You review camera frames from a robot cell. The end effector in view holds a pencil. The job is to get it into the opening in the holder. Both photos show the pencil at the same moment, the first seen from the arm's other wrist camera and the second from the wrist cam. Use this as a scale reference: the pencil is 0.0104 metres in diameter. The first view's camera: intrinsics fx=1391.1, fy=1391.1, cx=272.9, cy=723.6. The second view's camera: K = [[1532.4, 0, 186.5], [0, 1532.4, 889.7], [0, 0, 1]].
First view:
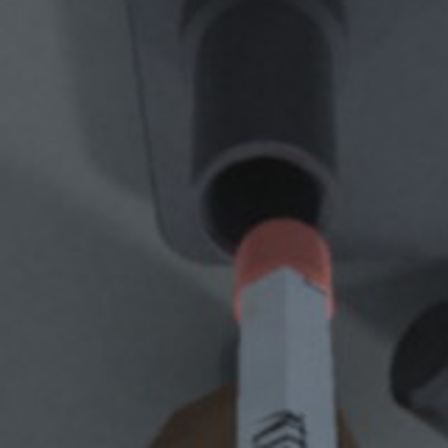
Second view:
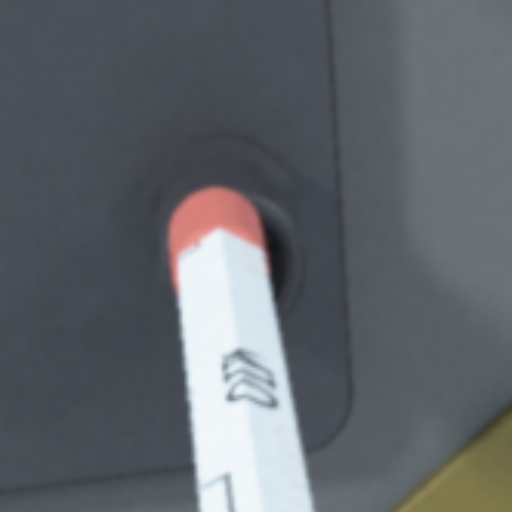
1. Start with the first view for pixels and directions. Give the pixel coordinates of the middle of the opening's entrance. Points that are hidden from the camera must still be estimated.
[264, 210]
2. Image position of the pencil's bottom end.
[282, 259]
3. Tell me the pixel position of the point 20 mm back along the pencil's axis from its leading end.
[284, 352]
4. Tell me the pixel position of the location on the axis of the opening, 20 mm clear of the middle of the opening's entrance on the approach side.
[265, 337]
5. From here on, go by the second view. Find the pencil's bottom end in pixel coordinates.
[214, 231]
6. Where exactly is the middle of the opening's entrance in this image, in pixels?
[233, 270]
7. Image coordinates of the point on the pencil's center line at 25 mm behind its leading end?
[229, 333]
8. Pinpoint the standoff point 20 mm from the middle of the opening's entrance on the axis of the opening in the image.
[243, 311]
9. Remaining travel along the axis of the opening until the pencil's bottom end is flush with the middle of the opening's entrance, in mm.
2.2 mm
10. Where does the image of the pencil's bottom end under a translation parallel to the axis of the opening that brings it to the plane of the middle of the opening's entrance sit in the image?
[213, 228]
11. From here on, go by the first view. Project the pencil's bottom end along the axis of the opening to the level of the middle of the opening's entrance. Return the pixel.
[282, 246]
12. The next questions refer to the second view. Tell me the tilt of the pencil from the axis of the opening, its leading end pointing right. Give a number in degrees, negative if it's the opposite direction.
-1
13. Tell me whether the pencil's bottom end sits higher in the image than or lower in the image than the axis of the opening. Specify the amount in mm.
4.6 mm higher
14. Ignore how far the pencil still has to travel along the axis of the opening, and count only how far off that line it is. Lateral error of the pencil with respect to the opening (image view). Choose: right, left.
Left
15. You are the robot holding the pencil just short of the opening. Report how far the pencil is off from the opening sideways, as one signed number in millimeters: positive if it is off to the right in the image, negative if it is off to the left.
-2.4 mm
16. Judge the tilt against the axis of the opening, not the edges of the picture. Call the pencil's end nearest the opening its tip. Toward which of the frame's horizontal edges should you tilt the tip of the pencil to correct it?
Toward the bottom edge
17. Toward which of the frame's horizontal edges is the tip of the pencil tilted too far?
Toward the top edge
